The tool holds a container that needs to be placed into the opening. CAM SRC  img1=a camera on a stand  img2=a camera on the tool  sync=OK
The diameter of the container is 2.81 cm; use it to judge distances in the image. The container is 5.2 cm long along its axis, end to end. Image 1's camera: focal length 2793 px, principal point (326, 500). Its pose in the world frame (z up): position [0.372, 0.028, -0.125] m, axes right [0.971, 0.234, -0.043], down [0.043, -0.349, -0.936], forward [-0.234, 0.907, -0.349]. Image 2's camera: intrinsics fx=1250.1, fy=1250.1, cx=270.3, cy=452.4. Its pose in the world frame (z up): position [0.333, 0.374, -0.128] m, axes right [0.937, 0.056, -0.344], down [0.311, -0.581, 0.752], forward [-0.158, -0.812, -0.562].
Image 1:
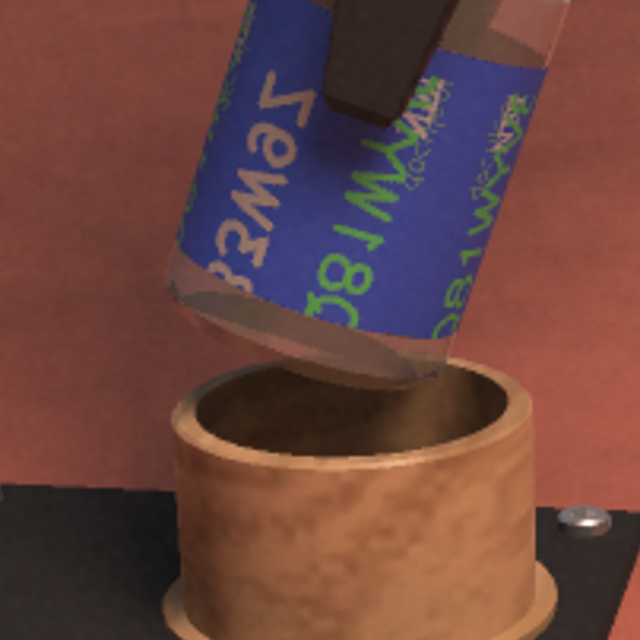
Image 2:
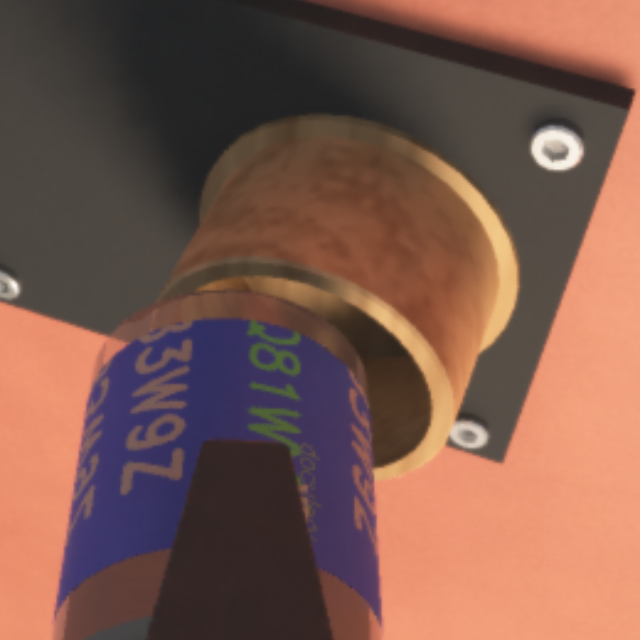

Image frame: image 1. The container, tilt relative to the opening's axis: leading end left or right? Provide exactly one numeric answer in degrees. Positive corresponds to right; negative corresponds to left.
-20
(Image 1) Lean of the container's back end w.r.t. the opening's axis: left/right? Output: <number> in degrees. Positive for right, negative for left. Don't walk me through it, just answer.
20
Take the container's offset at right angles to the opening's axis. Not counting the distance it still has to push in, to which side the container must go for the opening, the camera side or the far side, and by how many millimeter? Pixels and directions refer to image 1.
To the camera side, 4.5 mm.
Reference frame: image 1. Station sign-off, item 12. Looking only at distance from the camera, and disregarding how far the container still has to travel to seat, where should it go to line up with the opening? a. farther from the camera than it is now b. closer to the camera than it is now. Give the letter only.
b
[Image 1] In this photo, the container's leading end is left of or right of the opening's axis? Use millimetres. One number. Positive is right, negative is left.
-4.7
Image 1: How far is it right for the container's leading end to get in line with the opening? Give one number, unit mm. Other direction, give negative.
4.7
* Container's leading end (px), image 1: (298, 339)
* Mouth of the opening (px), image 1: (351, 404)
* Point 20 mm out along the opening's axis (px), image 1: (342, 198)
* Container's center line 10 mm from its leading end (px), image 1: (330, 242)
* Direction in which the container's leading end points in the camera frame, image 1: [-0.30, 0.90, 0.30]
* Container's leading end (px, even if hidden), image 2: (230, 381)
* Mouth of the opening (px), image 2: (296, 381)
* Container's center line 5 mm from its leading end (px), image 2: (228, 417)
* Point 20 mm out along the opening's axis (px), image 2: (228, 529)
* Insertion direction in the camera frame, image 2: [0.34, -0.75, 0.56]
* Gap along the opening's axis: 5.2 mm
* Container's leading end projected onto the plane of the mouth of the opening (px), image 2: (248, 346)
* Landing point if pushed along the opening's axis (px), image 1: (301, 391)
